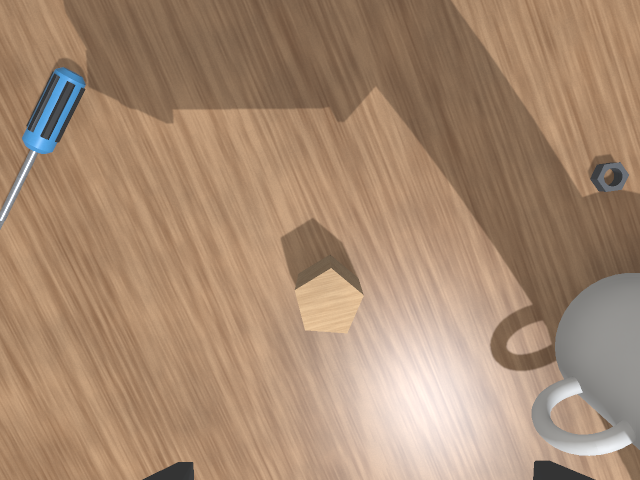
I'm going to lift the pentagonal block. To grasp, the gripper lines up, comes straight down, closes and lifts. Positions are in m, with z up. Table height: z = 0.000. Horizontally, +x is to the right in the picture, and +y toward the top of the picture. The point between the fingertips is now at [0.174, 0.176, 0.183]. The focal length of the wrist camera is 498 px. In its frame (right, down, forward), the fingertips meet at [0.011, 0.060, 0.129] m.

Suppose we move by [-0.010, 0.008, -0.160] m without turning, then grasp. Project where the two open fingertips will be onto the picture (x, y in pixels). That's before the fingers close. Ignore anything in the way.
[247, 290] and [400, 289]

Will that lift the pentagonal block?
Yes.
